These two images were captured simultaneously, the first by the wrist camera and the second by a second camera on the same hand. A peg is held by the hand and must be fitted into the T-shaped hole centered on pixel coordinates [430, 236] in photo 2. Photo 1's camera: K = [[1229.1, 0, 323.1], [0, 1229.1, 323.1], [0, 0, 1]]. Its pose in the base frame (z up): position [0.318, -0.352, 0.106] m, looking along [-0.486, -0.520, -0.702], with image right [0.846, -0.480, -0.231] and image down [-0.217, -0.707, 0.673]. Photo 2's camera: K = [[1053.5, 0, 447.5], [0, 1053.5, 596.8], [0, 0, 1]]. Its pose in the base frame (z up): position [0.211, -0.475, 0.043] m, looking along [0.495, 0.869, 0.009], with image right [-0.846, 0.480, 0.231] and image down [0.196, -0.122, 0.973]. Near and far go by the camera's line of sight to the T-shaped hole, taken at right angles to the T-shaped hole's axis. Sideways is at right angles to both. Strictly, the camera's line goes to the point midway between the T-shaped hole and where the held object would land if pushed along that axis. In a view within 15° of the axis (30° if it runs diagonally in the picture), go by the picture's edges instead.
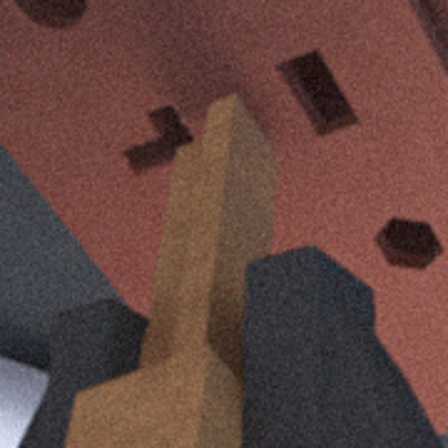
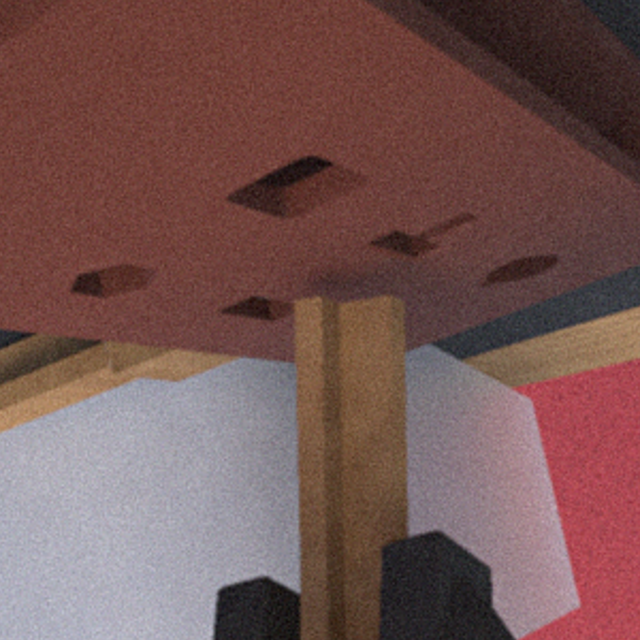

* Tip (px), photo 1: (220,142)
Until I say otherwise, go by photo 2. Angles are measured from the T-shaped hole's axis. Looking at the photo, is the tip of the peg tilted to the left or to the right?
To the right.
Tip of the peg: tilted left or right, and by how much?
Right by 12°
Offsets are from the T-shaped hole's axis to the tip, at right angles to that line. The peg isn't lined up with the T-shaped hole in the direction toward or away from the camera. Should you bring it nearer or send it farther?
Nearer
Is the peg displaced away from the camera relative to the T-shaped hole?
Yes
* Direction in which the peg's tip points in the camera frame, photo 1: [0.02, -0.70, 0.71]
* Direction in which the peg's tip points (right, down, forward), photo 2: [-0.02, -1.00, 0.00]
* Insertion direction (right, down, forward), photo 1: [0.23, -0.67, 0.70]
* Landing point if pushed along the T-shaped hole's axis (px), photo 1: (229,124)
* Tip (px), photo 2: (358,305)
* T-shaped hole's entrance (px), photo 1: (159,152)
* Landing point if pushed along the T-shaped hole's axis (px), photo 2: (350,272)
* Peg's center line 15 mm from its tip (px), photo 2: (361,475)
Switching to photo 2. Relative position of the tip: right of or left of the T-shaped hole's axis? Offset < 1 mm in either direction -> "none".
Left
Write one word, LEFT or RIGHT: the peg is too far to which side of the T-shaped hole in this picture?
LEFT
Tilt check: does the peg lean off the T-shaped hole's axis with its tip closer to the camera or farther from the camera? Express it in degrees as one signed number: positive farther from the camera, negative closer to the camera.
1
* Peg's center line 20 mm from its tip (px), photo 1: (200,288)
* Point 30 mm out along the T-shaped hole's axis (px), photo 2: (513,584)
